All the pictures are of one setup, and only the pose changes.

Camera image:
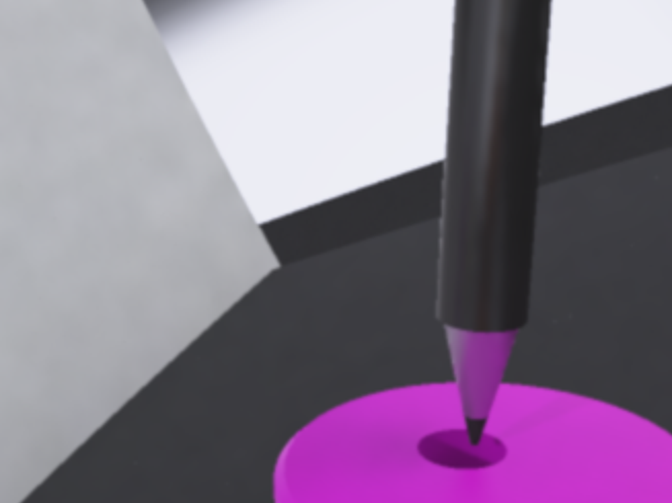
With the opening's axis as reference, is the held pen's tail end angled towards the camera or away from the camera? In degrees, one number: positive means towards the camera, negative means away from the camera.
0
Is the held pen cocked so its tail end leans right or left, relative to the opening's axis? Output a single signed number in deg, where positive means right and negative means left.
0
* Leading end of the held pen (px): (474, 443)
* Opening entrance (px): (462, 448)
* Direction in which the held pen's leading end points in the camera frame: [-0.07, 0.95, 0.31]

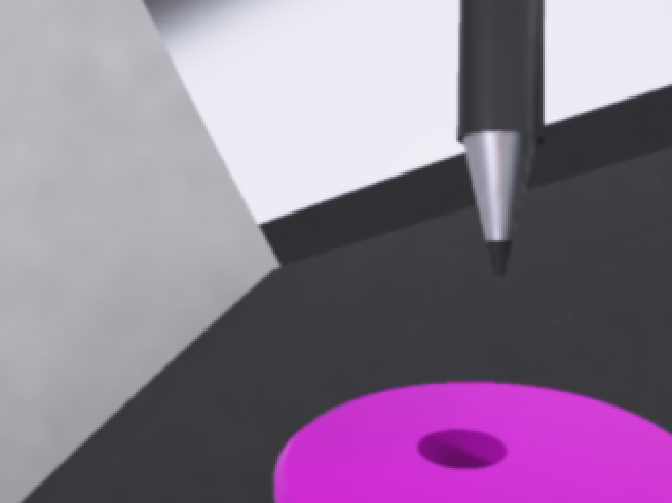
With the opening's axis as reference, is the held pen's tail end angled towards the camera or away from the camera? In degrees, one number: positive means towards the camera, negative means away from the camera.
-22
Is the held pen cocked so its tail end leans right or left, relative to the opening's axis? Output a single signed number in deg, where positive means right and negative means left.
-3
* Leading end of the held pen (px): (499, 276)
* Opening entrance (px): (462, 448)
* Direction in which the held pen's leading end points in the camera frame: [-0.01, 1.00, -0.06]

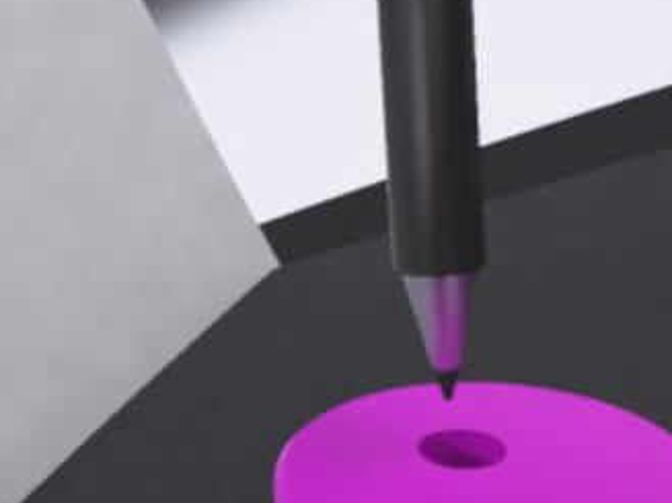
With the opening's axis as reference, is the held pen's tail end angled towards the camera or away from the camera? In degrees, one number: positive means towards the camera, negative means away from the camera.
-2
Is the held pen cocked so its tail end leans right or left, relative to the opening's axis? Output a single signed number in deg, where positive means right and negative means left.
-6
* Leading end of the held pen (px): (448, 398)
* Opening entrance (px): (462, 448)
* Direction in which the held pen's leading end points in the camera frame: [0.04, 0.96, 0.28]
